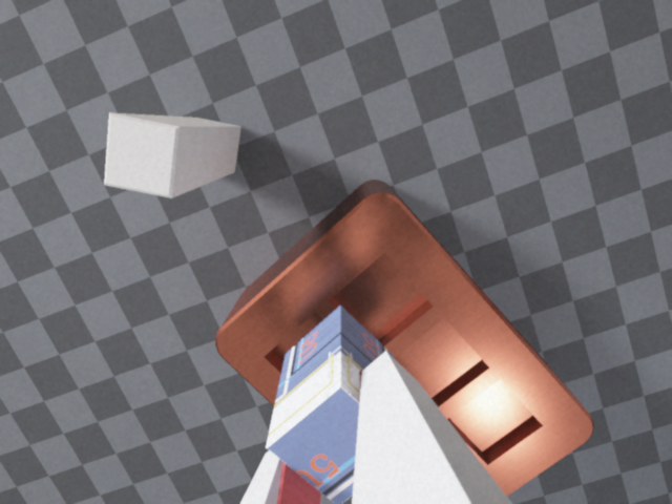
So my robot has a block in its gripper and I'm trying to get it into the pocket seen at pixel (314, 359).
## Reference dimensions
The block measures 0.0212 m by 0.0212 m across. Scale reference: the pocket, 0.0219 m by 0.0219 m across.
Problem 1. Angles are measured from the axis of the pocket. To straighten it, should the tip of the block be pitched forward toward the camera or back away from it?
The tip should be pitched back away from the camera.
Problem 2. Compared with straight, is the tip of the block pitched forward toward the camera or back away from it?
The tip is pitched forward toward the camera.
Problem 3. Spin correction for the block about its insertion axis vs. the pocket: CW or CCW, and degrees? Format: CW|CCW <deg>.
CW 1.6
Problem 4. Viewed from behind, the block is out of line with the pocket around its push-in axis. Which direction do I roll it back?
Clockwise
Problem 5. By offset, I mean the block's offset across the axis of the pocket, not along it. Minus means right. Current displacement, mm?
-7.2 mm
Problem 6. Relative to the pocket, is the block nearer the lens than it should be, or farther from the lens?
Nearer
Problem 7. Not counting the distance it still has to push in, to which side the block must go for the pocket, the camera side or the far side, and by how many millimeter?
To the far side, 8.1 mm.
